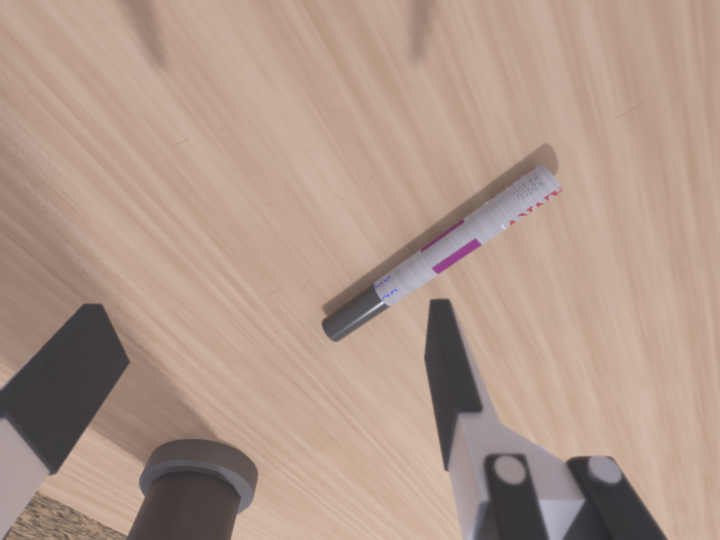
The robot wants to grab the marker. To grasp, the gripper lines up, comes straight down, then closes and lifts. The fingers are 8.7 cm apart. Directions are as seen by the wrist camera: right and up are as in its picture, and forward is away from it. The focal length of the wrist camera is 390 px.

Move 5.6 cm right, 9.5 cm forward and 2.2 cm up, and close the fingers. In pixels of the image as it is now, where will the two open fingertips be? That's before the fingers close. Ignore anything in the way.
(335, 262) and (501, 260)

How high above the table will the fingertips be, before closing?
0.7 cm

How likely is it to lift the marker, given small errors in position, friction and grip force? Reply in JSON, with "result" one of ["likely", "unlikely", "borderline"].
{"result": "likely"}

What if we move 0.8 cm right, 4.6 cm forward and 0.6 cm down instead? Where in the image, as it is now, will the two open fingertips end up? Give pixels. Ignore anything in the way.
(208, 329) and (426, 326)

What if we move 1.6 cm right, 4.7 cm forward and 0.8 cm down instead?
(230, 334) and (446, 332)

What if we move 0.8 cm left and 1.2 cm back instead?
(57, 341) and (402, 337)
